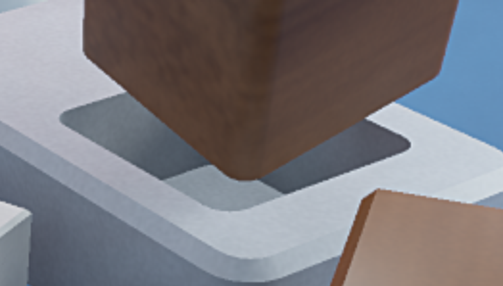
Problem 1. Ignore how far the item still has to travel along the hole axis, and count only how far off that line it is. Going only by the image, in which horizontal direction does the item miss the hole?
Rightward
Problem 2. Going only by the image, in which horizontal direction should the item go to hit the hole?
Leftward
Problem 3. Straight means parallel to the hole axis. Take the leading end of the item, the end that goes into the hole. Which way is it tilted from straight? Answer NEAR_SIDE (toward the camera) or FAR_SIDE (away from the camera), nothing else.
FAR_SIDE
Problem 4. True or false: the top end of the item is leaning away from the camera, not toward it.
False
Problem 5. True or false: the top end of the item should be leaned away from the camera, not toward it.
True
